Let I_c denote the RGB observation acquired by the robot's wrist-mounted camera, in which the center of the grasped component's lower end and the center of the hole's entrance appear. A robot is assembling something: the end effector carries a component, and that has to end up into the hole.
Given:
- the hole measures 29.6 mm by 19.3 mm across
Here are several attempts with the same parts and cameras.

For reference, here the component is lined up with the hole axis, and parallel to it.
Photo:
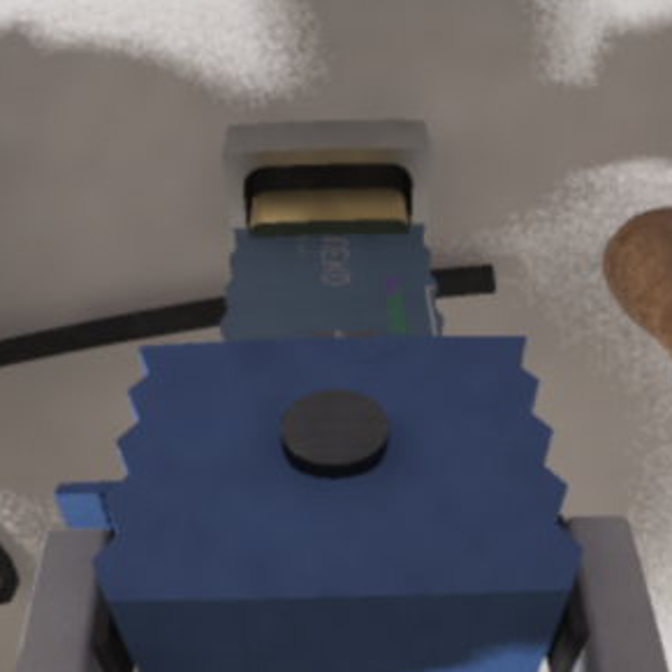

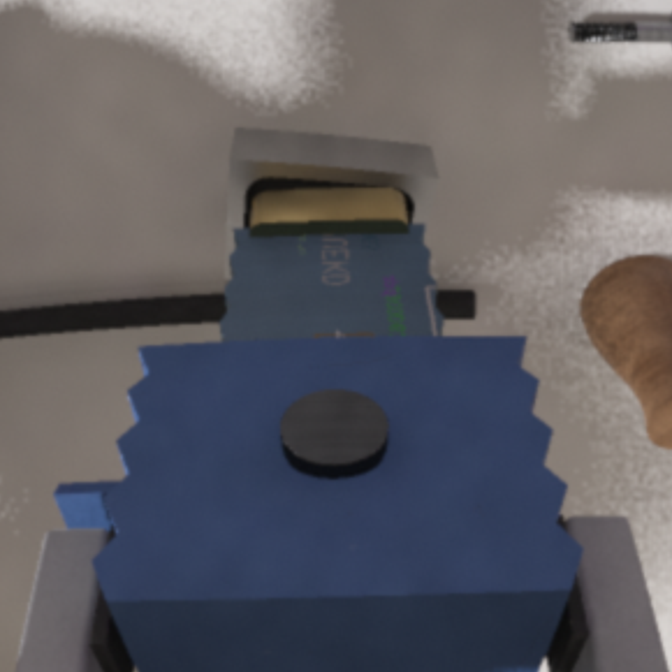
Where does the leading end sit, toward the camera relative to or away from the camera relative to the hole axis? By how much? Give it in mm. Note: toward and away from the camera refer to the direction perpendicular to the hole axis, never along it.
toward, 2.5 mm

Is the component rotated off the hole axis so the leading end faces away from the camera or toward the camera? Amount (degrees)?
away, 2°

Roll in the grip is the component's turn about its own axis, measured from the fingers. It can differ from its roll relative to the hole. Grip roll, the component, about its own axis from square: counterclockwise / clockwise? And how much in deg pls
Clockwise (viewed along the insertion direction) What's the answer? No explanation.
0°

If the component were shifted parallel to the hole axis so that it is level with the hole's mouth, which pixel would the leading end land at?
[328, 217]

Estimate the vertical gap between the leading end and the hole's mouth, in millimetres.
2.8 mm

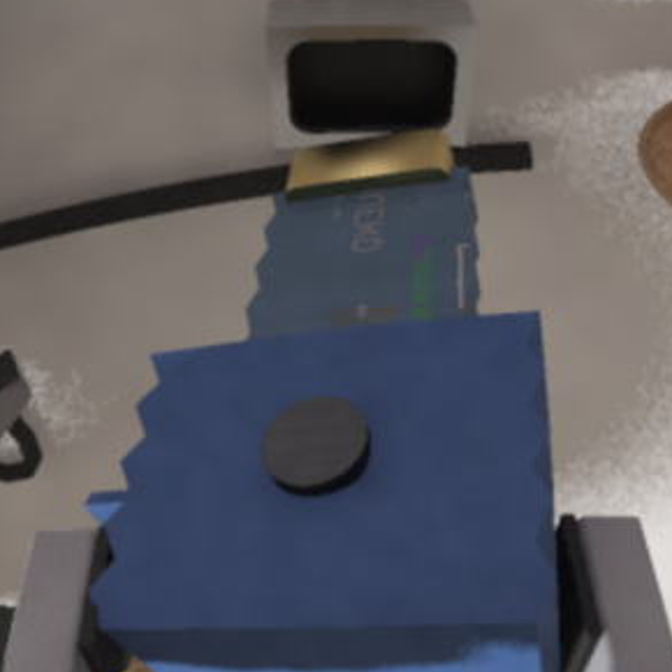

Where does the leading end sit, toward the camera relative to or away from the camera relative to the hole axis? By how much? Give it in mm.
away, 6.0 mm

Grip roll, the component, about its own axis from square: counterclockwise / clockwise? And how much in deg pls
counterclockwise, 14°

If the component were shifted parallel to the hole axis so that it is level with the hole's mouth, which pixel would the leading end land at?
[372, 113]

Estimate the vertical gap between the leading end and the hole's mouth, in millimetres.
20.2 mm

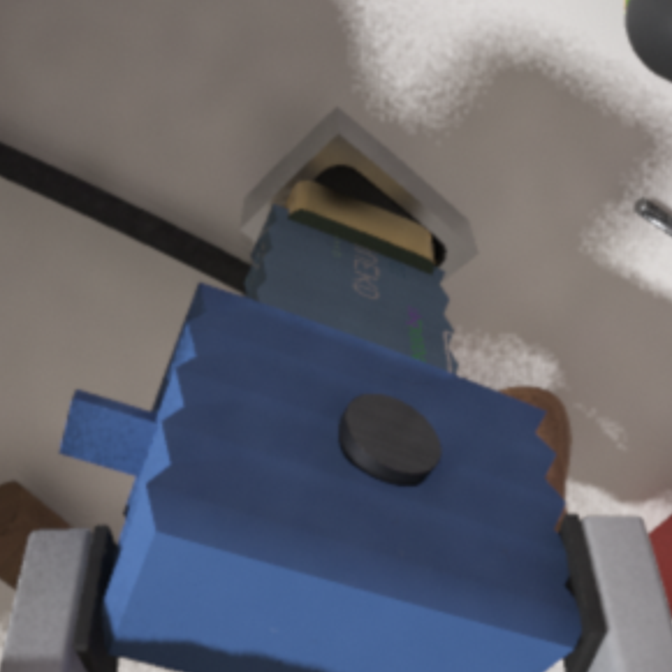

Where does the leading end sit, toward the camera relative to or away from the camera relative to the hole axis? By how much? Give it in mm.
toward, 3.4 mm

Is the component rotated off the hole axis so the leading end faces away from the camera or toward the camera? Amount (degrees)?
away, 2°

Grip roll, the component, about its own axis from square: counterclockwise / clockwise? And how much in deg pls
clockwise, 25°

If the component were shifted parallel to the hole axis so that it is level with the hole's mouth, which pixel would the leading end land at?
[348, 225]

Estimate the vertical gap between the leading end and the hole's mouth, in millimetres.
4.1 mm

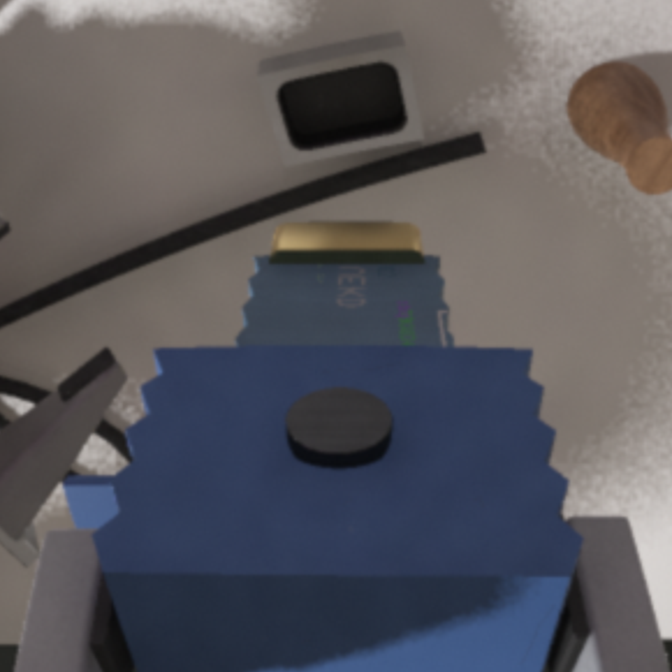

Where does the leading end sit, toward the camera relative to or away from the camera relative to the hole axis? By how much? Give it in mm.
away, 2.4 mm

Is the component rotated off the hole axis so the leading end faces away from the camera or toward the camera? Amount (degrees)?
away, 6°

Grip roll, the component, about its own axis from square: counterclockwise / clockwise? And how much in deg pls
0°

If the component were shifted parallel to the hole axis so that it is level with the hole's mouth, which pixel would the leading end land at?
[339, 115]

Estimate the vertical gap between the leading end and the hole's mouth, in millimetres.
70.5 mm

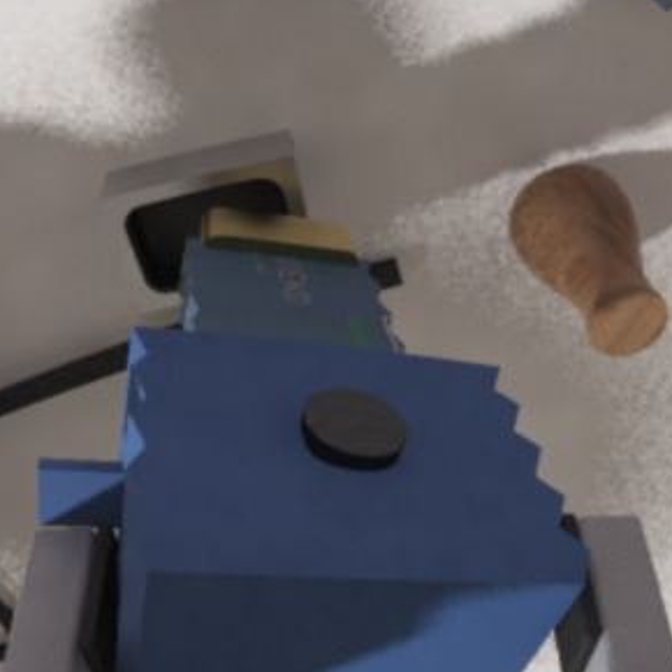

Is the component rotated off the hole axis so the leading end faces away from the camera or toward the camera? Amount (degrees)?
away, 3°

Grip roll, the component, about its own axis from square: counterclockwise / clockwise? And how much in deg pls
clockwise, 15°

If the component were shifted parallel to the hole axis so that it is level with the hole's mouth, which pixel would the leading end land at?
[268, 235]

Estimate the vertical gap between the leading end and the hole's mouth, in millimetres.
6.3 mm

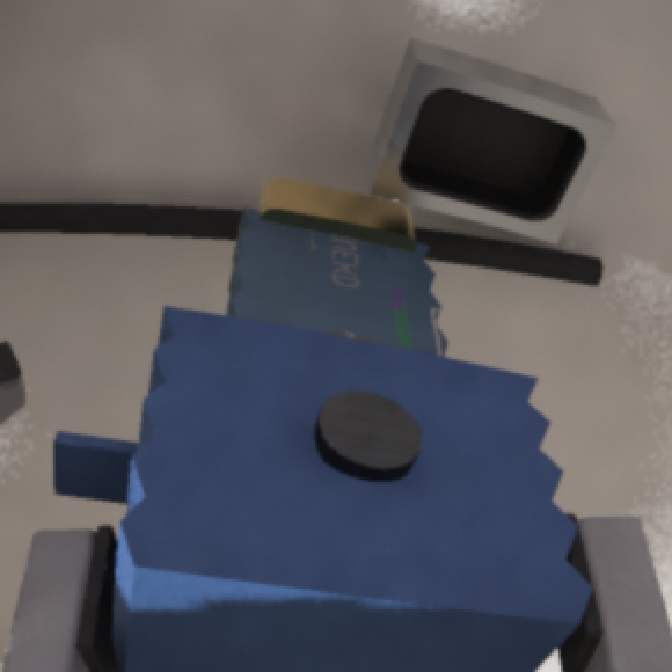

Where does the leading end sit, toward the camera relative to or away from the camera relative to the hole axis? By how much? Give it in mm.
away, 7.3 mm

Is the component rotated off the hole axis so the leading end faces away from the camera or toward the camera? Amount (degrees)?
0°

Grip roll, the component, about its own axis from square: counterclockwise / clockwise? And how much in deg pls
clockwise, 15°

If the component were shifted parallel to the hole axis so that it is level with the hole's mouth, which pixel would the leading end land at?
[329, 220]

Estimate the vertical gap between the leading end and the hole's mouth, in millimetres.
1.8 mm
